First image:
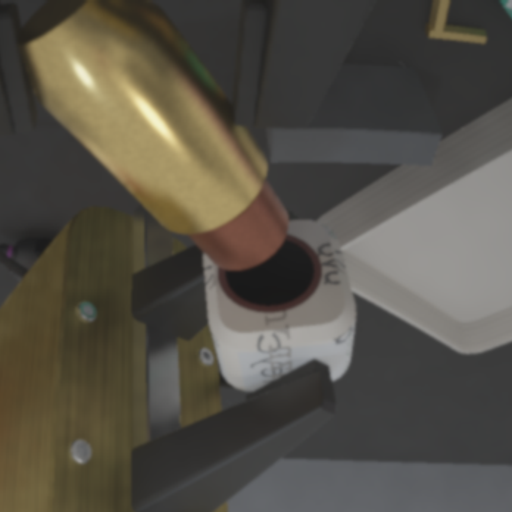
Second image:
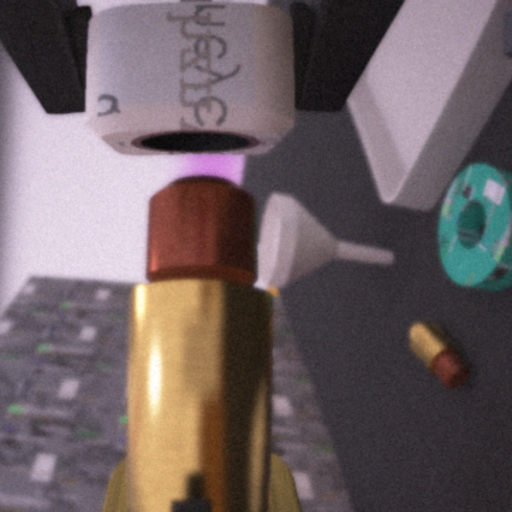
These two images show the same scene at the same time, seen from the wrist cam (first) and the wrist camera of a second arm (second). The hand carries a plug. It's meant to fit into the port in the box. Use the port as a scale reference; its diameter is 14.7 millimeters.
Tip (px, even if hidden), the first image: [251, 239]
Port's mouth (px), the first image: [269, 270]
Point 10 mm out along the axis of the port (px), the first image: [264, 228]
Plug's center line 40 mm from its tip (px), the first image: [93, 47]
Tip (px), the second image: [203, 190]
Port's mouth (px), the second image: [195, 142]
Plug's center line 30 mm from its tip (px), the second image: [199, 427]
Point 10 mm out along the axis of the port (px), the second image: [195, 215]
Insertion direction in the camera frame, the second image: [0.00, -0.96, -0.28]
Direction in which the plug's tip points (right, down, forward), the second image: [0.02, -1.00, 0.05]
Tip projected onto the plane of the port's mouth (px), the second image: [203, 139]
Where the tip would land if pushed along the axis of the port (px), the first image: [255, 267]

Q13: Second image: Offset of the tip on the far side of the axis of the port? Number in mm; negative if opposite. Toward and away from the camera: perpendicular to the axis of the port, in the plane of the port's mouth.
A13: -2.2

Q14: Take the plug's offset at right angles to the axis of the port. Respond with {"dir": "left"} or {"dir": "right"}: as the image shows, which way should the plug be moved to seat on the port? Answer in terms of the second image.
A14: {"dir": "left"}

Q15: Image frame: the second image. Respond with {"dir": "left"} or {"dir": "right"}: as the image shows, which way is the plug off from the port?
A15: {"dir": "right"}

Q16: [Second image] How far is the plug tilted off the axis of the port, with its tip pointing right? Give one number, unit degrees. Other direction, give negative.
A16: 1

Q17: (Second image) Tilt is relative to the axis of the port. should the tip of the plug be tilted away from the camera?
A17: no

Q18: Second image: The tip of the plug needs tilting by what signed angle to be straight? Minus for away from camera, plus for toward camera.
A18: +19°
